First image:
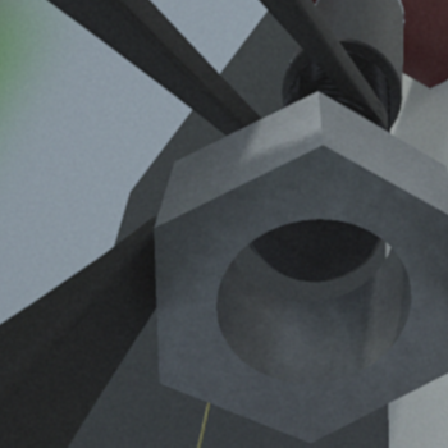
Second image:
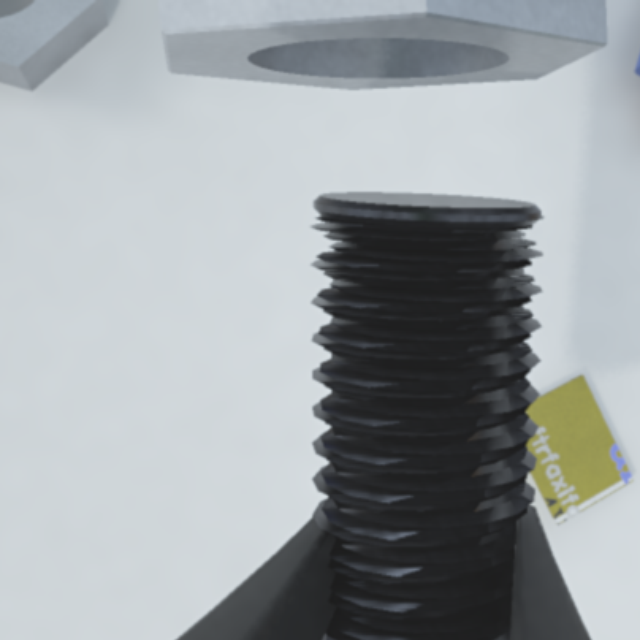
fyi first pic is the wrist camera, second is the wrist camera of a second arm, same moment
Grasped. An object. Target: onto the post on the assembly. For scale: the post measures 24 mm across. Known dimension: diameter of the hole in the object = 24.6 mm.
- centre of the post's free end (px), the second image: [429, 199]
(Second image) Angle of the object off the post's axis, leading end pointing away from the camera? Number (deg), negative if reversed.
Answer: -5
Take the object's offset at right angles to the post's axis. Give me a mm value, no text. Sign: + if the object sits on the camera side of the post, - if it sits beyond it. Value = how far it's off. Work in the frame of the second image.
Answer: 2.9
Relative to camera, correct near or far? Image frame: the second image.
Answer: Far
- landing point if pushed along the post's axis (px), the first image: [321, 194]
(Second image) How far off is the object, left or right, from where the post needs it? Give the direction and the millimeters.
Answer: 4.7 mm left
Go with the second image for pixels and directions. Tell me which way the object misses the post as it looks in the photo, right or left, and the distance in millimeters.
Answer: Left, 4.7 millimeters
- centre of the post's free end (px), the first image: [314, 223]
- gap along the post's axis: 13.3 mm
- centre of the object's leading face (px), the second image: [382, 60]
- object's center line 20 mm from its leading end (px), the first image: [316, 302]
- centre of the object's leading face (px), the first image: [312, 231]
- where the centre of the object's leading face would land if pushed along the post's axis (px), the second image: [381, 199]
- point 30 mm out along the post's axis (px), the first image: [292, 324]
